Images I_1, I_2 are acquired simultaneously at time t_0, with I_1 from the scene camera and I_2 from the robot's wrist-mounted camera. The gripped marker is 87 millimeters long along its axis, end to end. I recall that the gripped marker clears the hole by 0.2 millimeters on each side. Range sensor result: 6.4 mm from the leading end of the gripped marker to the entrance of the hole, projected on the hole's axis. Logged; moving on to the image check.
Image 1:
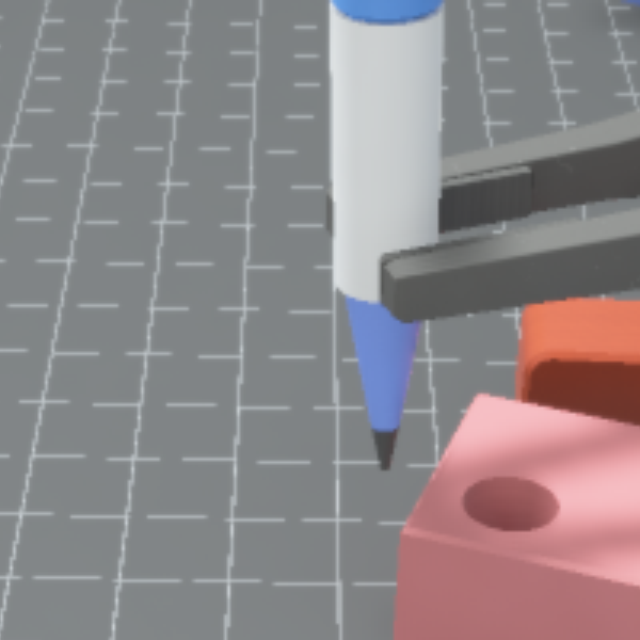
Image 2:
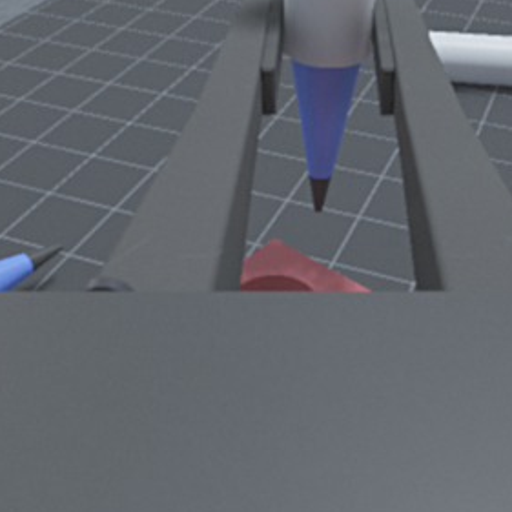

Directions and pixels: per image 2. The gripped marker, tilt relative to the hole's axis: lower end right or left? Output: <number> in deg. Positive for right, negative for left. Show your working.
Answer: Lower end at (318, 210)
30 mm back along its center line: (325, 75)
If it were straight, that would be at (320, 77)
The difference has a component of 5.3 px right
At about 5.32 px/mm, that's 5.3 / 5.32 = 1.0 mm
Its top leans asin(1.0 / 30) = 2° that way, so its lower end points left
=> -2
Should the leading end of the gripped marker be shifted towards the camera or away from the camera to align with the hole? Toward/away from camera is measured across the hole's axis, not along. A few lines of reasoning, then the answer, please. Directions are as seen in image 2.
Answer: Image 2: lower end at (318, 210), hole at (273, 304)
Image 1: lower end at (384, 468), hole at (510, 503)
Let g be the gap along the axis, d the offset away from image 2's camera, and s the offset to the right in image 2
s ≈ 8.6 mm
In image 2 it looks 17.9 mm out along the axis: 0.75 g + 0.66 d - 0.02 s = 17.9
In image 1 it looks 3.9 mm out along the axis: 0.83 g - 0.28 d + 0.49 s = 3.9
Solving: g = 6.4 mm, d = 20.1 mm
=> towards
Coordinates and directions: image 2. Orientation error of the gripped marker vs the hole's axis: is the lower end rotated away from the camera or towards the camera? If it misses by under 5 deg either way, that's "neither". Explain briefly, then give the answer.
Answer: Lower end at (318, 210)
30 mm back along its center line: (325, 75)
If it were straight, that would be at (320, 77)
The difference has a component of 2.4 px away from the camera
At about 2.43 px/mm, that's 2.4 / 2.43 = 1.0 mm
Its top leans asin(1.0 / 30) = 2° that way, so its lower end points towards the camera
=> neither
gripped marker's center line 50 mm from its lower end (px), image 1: (386, 191)
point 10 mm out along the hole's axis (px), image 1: (516, 454)
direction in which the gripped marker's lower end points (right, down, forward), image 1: [0.02, 0.76, 0.65]
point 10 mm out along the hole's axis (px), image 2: (272, 260)
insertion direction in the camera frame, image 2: [-0.02, 0.91, 0.41]
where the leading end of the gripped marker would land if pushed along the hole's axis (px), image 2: (318, 236)
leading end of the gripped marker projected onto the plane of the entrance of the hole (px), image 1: (383, 499)
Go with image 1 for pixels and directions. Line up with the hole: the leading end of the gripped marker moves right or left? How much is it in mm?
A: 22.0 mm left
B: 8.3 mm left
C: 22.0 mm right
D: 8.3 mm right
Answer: C
